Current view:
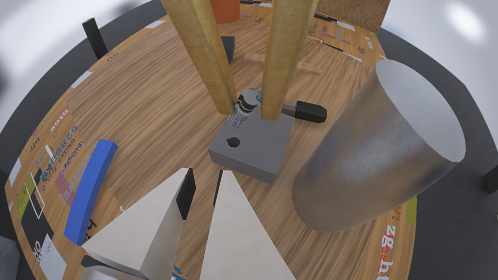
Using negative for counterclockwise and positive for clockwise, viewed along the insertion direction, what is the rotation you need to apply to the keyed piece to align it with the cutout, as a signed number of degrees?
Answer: +9.8°

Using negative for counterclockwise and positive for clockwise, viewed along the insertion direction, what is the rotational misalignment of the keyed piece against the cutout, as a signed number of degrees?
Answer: -9.8°

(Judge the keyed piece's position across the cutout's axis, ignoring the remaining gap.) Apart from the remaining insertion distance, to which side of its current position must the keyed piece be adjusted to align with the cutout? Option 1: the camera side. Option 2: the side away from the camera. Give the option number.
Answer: 1

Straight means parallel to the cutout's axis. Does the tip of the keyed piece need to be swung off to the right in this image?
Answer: Yes.

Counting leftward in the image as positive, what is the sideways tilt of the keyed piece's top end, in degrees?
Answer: -10.4°

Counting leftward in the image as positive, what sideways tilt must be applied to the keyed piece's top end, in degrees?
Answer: 10.4°

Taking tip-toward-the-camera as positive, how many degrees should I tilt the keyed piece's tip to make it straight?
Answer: 23.9 degrees

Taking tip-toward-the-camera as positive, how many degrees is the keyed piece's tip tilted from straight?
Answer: -23.9 degrees

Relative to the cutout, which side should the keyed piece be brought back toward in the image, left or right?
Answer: Left
